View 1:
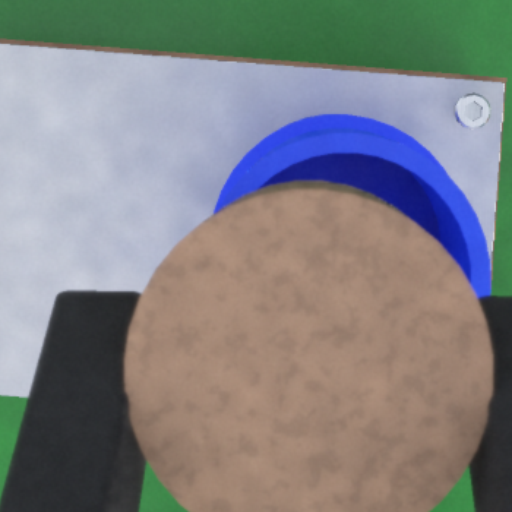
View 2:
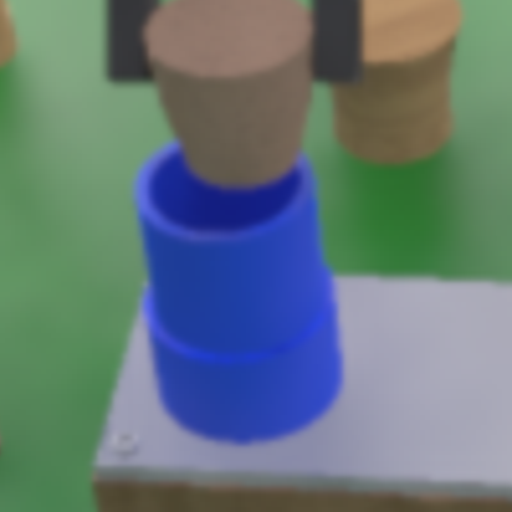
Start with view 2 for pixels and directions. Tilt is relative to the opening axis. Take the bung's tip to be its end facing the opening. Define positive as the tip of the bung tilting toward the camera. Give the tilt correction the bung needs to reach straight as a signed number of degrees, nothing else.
-2
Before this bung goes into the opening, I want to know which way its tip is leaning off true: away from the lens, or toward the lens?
Toward the lens
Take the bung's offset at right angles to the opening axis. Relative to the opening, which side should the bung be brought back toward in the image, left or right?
Left
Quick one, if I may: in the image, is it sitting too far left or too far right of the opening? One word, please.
right
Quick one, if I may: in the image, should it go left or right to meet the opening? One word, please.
left
